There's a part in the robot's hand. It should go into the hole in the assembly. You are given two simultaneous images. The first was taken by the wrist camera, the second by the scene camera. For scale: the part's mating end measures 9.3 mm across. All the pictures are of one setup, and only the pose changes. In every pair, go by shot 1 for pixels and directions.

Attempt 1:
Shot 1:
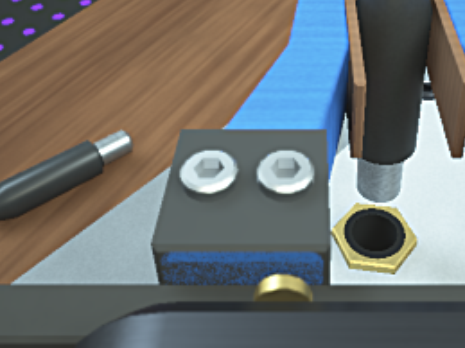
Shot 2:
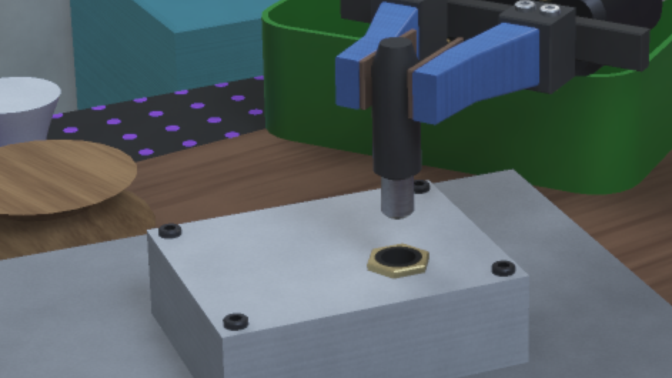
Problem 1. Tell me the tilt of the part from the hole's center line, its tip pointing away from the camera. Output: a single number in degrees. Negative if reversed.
0
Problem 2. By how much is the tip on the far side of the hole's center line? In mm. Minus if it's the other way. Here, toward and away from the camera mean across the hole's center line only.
0.0
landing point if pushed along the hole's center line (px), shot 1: x=374, y=232

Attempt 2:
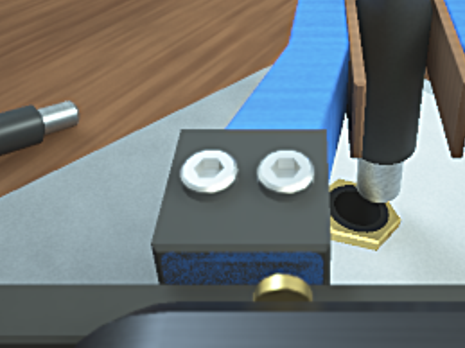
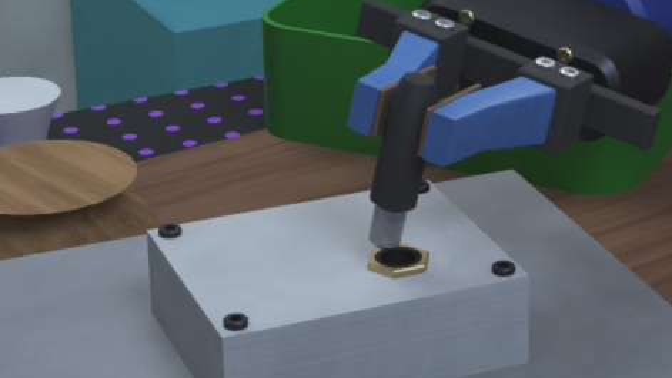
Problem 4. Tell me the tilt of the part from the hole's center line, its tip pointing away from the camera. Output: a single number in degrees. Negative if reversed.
8
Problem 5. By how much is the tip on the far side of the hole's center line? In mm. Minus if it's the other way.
2.8
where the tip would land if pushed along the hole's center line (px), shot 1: x=373, y=204
